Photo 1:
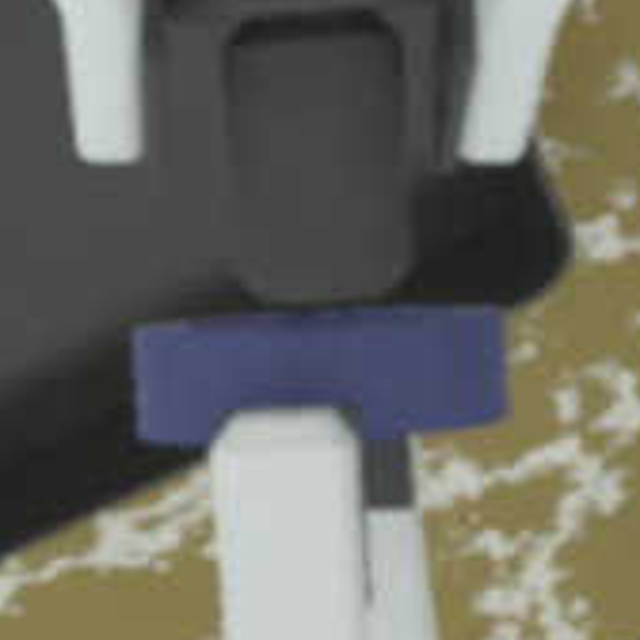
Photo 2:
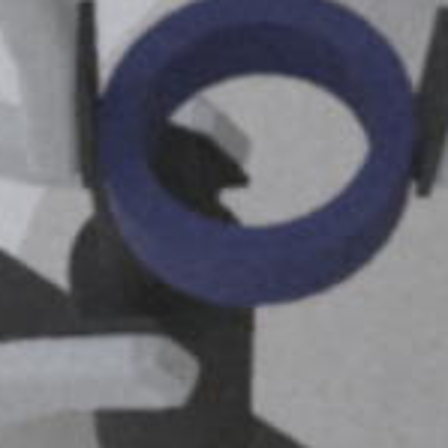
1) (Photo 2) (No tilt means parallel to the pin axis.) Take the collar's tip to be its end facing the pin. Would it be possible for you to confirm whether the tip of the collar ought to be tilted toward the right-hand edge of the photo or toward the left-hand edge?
It ought to be tilted toward the left-hand edge.

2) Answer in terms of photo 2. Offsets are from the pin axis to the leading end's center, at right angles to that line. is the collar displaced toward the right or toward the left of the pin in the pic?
toward the right

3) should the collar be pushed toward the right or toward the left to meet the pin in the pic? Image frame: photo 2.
toward the left

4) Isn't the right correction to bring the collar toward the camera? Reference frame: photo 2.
No

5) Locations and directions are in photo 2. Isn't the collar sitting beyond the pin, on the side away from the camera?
No

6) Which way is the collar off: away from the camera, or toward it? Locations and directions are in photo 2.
toward
